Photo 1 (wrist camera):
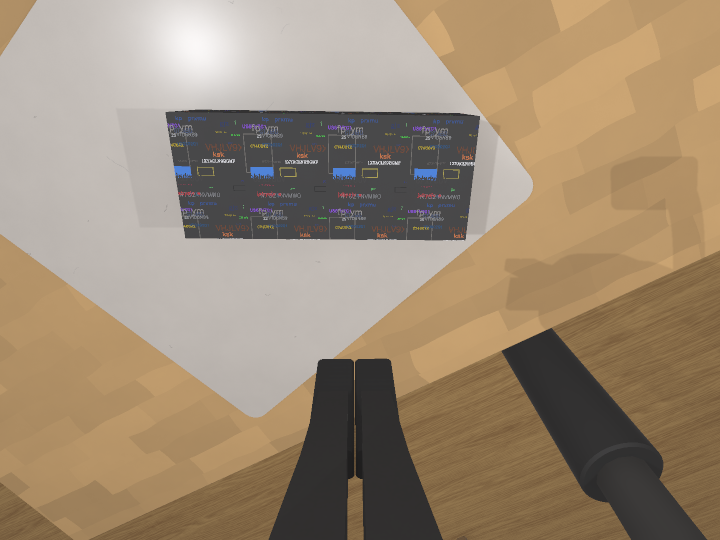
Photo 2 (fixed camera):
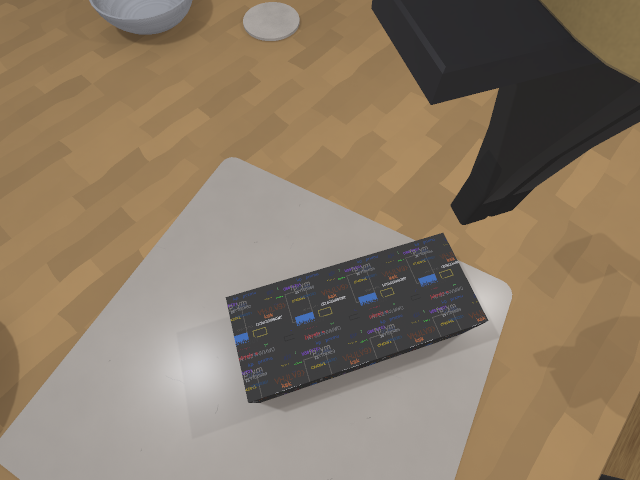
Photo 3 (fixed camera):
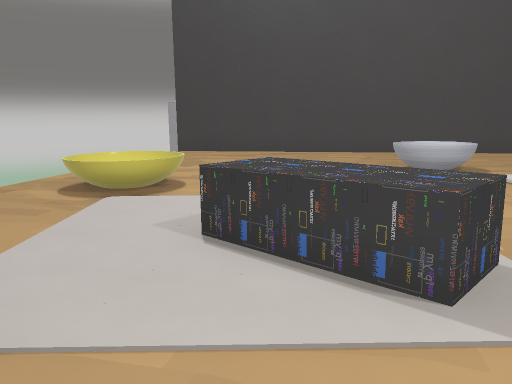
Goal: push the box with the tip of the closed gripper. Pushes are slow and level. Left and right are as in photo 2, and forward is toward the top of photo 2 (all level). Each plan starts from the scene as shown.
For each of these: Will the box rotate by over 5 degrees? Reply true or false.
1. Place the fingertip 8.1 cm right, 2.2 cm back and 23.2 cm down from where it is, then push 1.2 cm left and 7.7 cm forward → true
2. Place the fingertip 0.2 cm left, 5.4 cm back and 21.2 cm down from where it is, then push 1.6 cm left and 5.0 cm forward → false
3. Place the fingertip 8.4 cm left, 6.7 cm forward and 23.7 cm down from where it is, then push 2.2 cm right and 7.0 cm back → true
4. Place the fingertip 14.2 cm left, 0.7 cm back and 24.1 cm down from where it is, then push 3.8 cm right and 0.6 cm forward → false
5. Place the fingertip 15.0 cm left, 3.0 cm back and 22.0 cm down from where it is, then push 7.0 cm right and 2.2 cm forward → false
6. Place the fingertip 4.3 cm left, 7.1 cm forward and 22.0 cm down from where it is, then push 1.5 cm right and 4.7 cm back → false
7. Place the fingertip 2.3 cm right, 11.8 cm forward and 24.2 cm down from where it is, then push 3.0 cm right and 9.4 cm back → true
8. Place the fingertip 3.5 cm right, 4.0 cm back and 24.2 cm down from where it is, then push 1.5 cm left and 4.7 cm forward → true
